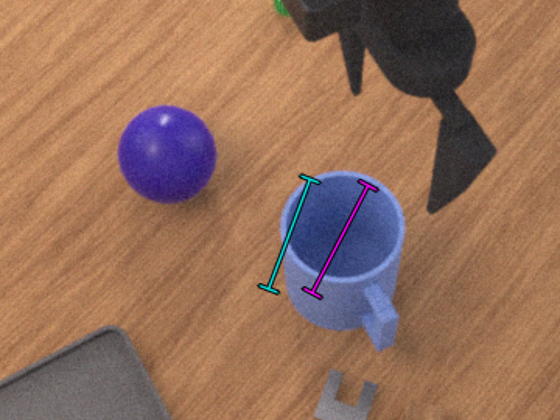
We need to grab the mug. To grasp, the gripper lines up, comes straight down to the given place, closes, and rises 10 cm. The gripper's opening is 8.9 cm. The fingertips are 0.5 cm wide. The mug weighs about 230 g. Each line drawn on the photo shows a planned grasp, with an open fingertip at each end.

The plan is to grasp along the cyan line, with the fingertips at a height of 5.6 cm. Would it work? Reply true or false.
false
